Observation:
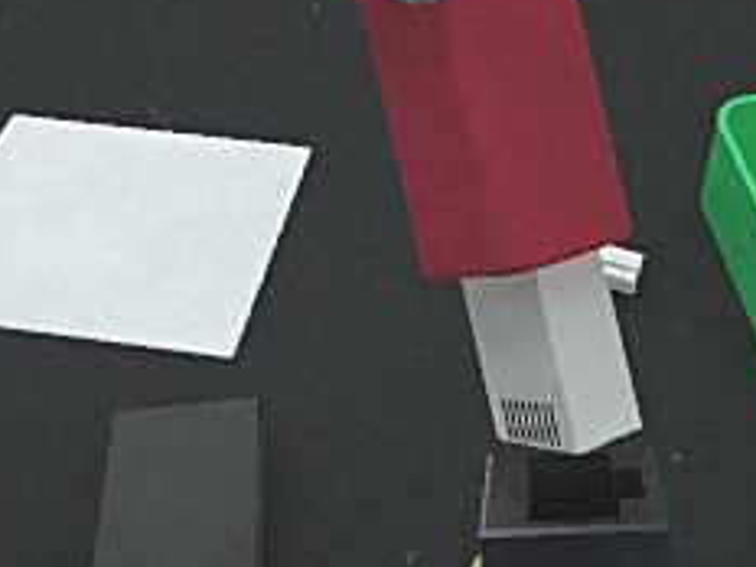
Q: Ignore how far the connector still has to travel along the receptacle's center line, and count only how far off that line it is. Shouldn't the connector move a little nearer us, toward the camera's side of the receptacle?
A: Yes
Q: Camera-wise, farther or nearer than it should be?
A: Farther
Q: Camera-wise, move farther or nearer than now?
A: Nearer
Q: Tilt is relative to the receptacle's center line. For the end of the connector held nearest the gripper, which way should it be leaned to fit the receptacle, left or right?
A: right
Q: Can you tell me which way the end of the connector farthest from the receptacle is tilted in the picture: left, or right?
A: Left
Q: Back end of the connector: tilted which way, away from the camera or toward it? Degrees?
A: Away from the camera, 7°
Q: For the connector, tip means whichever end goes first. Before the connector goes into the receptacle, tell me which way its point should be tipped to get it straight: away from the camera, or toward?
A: Away
